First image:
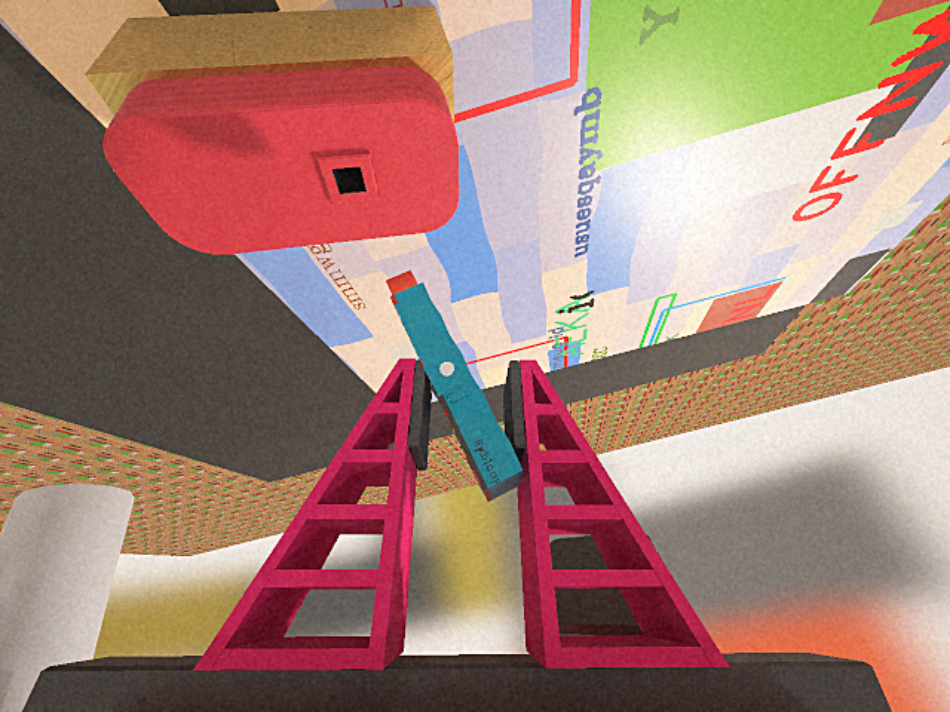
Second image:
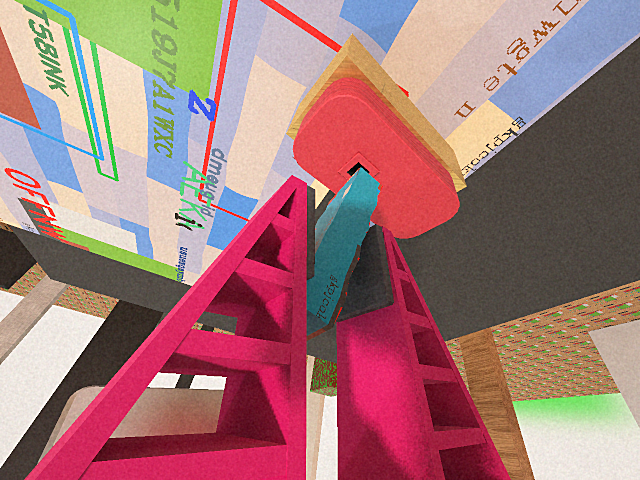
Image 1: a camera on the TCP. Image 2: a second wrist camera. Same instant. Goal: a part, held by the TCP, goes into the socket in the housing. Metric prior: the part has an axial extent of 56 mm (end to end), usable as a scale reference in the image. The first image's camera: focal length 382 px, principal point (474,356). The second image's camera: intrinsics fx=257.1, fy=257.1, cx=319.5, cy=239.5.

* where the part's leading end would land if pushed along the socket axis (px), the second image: (363,139)
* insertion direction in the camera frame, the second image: [0.14, -0.76, 0.64]
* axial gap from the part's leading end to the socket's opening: 27.0 mm
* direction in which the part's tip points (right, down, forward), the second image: [0.33, -0.60, 0.73]
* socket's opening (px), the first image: (349,180)
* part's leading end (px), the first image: (401,283)
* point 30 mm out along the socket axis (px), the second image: (354,220)
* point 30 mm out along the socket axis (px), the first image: (352,261)

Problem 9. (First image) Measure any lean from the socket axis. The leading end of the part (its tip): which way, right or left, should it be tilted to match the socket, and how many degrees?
Right, 15°

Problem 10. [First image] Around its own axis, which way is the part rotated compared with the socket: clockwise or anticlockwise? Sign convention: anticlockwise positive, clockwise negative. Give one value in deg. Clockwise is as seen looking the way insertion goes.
7

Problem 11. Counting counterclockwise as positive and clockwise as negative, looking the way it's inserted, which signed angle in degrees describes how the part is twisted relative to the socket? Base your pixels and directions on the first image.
7°

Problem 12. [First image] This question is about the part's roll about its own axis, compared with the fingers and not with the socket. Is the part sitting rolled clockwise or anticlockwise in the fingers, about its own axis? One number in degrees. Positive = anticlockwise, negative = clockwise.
7
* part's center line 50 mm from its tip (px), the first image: (489,459)
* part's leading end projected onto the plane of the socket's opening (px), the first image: (393,215)

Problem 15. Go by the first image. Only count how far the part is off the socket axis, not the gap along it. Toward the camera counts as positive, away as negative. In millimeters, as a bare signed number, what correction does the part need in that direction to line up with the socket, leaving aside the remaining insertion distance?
10.6

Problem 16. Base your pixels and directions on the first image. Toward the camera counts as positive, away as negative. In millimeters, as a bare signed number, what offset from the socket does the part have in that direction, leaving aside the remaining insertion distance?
-10.6
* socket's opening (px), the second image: (358,172)
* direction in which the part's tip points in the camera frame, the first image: [-0.43, -0.77, 0.46]
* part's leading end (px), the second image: (360,181)
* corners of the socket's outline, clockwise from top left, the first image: (332,169), (360,167), (366,191), (339,193)

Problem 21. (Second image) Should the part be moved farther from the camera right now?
Yes
